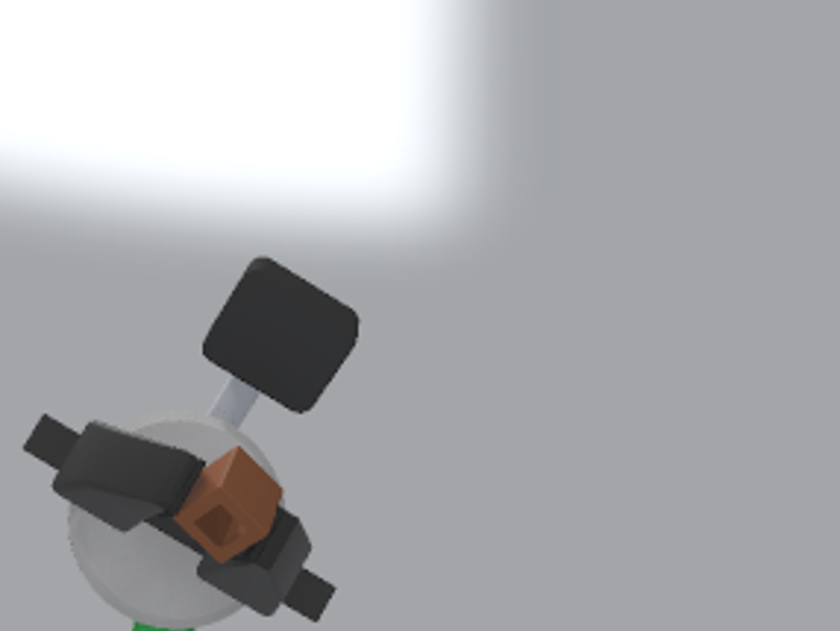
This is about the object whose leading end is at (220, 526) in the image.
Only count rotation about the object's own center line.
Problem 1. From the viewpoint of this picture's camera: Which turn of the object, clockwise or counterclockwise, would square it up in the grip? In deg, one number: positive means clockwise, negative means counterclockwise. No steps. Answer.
-17
